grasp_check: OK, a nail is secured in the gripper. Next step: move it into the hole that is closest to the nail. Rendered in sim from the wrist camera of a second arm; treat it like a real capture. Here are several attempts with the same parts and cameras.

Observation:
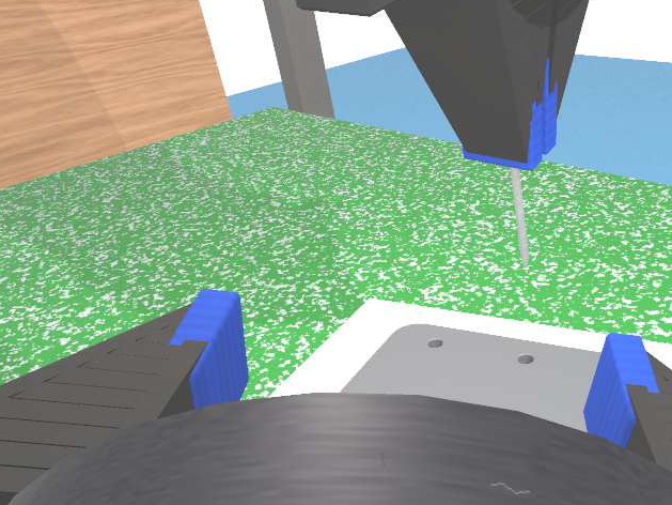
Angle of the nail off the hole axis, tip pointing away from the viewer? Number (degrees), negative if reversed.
6
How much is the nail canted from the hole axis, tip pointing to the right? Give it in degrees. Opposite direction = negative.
4
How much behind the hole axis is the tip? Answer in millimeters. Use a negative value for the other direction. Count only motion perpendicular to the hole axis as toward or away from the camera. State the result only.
1

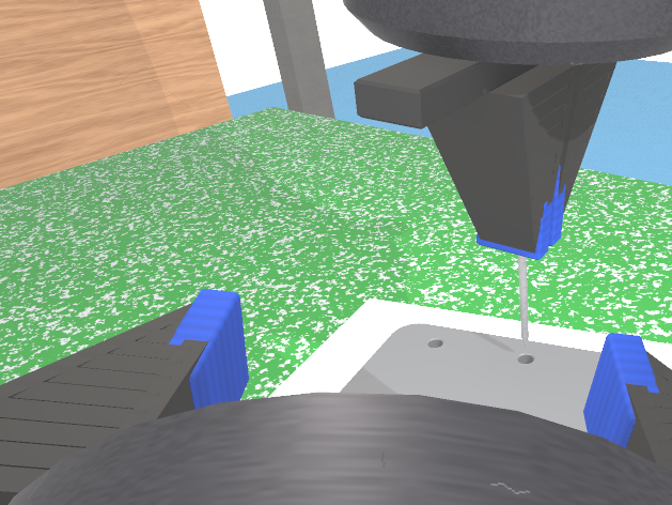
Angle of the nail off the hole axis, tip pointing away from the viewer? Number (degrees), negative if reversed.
0
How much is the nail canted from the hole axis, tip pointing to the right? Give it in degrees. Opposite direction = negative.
0
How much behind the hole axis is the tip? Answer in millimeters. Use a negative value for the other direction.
0

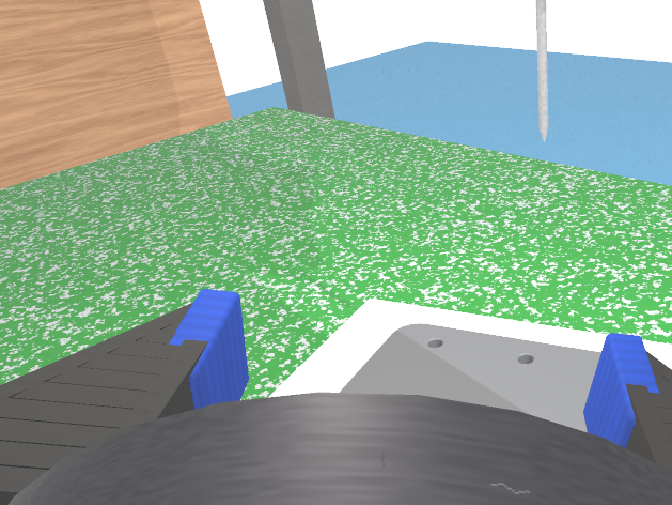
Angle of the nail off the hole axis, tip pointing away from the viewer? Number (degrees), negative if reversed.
-4
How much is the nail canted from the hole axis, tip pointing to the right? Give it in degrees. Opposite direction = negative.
1
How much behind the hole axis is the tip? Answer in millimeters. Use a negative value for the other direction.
-4

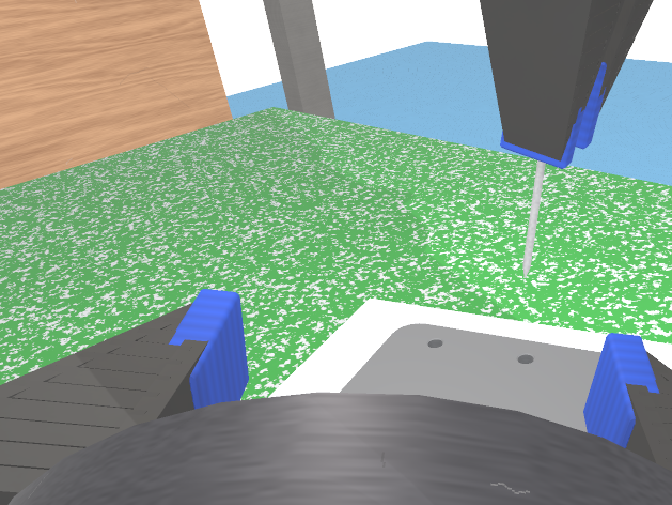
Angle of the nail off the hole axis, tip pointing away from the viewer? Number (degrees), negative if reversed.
-24
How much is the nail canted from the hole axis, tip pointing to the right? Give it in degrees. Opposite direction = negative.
-10
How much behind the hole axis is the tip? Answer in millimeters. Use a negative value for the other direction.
-1

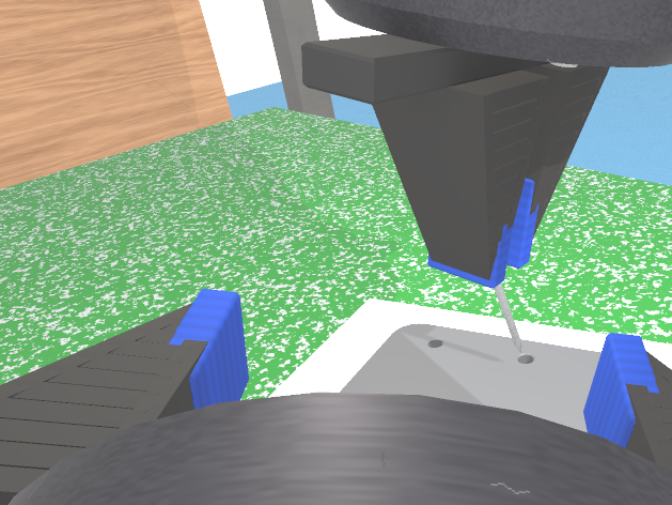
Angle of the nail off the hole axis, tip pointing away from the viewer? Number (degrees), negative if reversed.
10
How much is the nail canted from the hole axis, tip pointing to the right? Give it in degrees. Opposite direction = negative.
12
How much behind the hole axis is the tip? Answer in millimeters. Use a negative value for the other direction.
-6

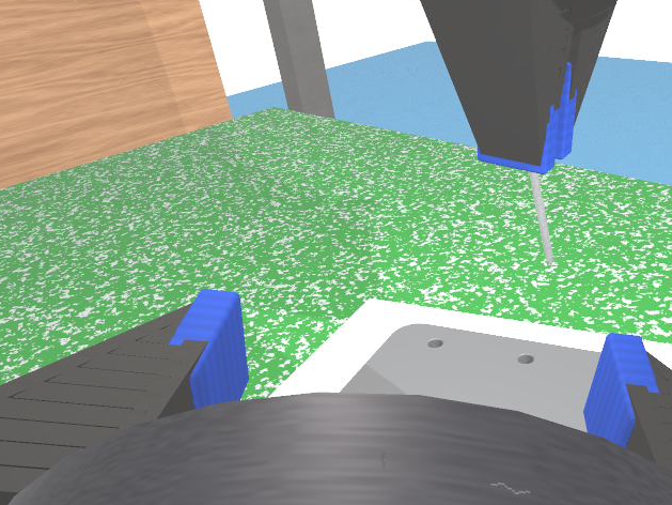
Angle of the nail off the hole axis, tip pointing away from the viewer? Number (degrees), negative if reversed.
5
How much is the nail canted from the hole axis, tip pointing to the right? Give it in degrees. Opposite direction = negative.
9
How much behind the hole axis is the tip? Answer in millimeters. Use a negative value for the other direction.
7

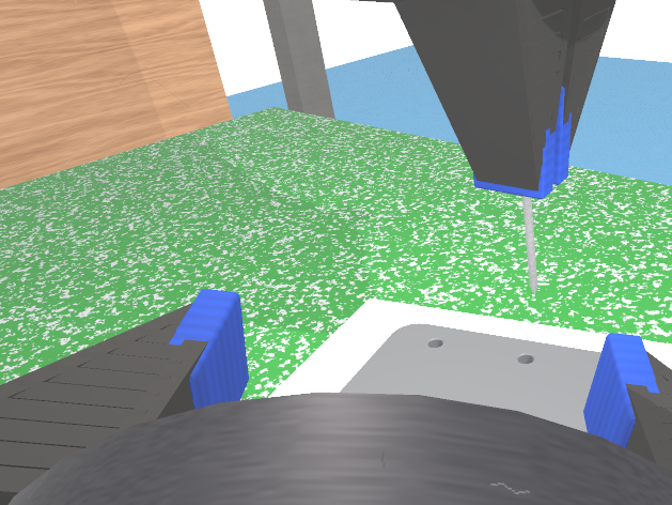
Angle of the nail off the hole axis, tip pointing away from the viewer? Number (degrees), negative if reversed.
6
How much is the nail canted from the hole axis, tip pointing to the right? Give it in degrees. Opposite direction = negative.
3
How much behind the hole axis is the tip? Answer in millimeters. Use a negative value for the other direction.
-2

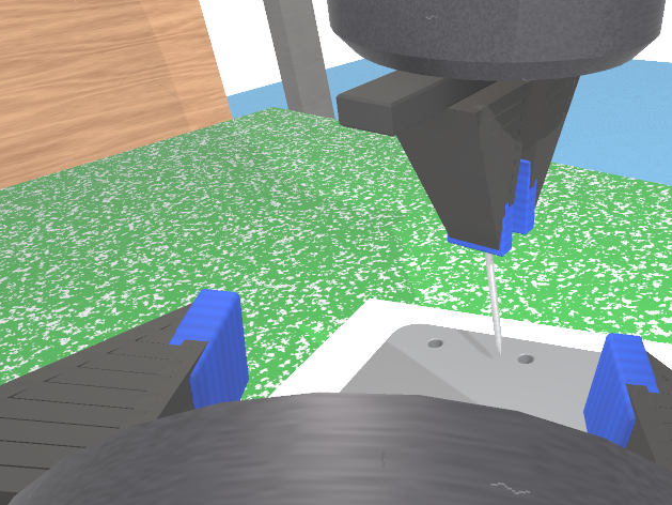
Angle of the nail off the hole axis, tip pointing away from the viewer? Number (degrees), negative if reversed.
-31
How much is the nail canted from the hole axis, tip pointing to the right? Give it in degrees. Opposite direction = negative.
4
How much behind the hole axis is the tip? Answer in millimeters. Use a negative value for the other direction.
-2
